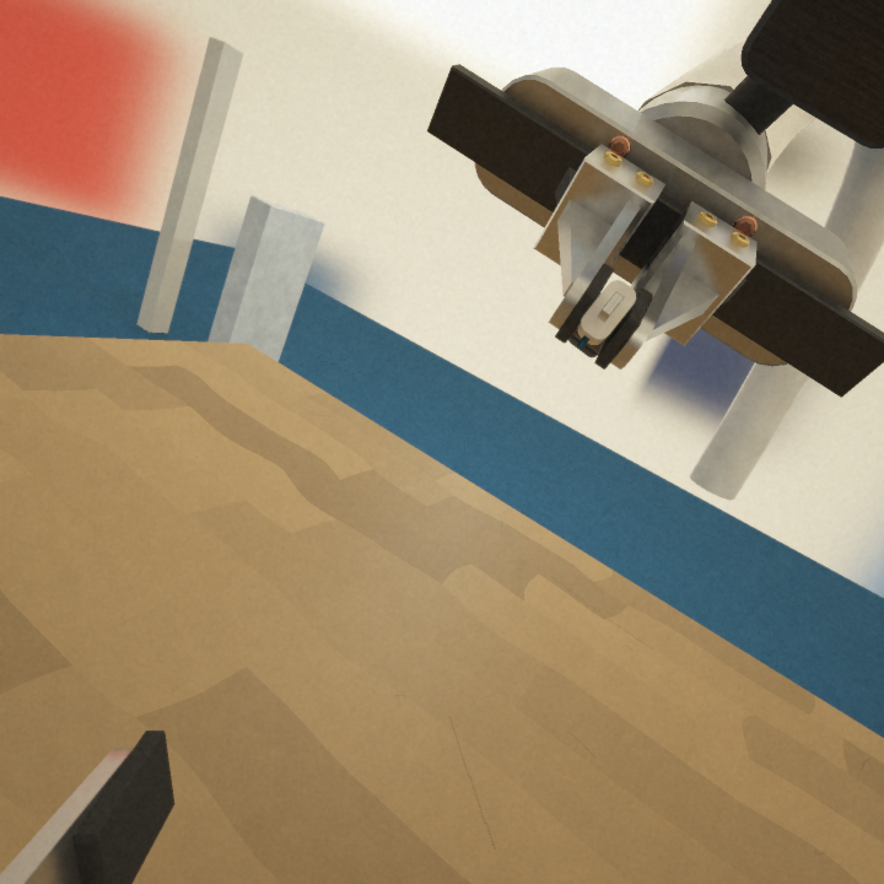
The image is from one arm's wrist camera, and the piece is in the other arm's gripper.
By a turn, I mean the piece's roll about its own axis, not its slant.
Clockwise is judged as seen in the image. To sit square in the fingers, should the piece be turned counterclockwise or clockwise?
counterclockwise
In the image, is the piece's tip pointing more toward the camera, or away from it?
toward
